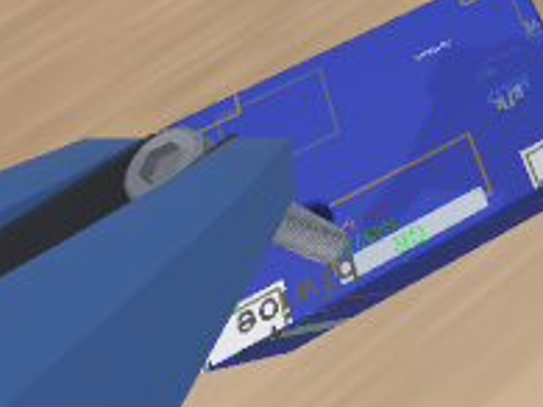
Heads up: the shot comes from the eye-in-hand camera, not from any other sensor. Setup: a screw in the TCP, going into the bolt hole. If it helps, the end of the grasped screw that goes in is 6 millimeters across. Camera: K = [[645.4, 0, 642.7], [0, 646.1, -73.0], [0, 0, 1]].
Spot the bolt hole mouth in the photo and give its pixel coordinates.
(311, 222)
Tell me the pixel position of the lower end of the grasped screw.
(330, 245)
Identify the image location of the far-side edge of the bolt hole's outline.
(293, 221)
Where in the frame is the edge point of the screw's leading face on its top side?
(337, 227)
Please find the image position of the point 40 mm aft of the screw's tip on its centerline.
(174, 169)
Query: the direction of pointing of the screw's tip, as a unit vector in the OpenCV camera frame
[0.11, 0.62, 0.78]
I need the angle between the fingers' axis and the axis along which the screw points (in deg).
47.6°
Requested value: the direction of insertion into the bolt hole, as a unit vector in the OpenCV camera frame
[0.03, 0.46, 0.89]
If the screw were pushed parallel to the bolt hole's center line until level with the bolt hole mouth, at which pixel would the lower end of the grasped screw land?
(349, 246)
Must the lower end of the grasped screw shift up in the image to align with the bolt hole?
yes
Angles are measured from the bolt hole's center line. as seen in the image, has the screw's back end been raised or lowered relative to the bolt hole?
it's been raised.
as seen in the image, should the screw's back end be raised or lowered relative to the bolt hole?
it should be lowered.
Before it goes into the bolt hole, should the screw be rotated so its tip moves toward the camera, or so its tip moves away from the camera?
It should be rotated so its tip moves away from the camera.
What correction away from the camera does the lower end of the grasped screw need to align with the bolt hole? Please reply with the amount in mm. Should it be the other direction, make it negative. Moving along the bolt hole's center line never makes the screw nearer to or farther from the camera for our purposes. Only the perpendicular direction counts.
8.1
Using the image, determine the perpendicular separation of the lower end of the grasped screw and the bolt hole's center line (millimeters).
8.7 mm
